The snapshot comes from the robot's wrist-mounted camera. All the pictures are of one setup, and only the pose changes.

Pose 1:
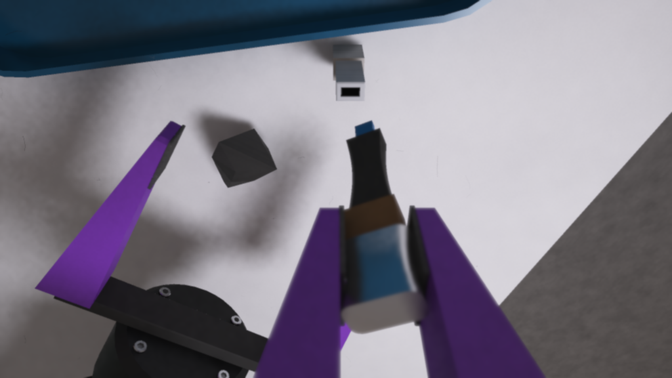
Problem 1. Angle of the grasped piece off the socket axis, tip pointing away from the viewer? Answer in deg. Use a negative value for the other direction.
-3.2
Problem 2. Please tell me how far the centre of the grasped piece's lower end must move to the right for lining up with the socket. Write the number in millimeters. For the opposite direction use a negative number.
-3
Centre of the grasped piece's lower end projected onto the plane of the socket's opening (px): (360, 91)

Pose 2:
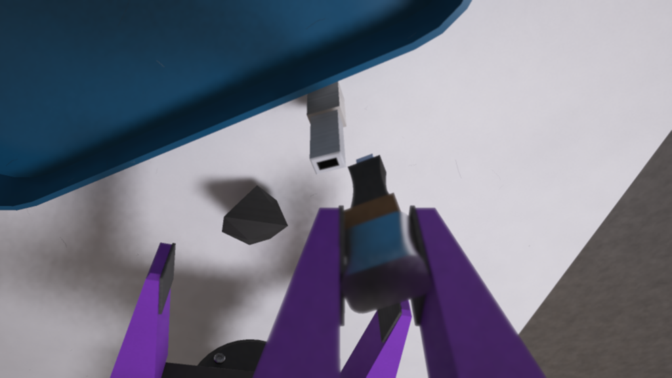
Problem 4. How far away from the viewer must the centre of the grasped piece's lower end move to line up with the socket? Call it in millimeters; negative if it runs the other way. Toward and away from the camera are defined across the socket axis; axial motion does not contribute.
+3
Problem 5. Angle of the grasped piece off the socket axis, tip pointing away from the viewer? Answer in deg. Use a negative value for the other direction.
+20.8
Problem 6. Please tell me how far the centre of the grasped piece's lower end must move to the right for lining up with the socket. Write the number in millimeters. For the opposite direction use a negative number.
-12
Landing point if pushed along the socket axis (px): (364, 153)
